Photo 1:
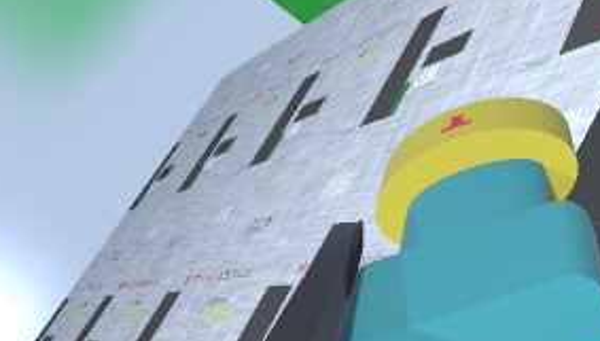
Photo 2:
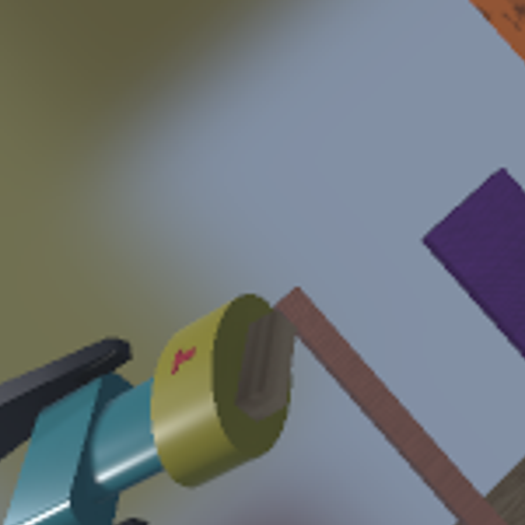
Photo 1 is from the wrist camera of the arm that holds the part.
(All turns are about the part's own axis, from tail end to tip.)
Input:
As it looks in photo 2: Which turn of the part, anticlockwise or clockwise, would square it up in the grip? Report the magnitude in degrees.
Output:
21 degrees anticlockwise
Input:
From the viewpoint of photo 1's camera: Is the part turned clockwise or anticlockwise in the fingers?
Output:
Anticlockwise
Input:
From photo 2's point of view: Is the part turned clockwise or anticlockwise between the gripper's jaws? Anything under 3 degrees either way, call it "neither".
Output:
Clockwise
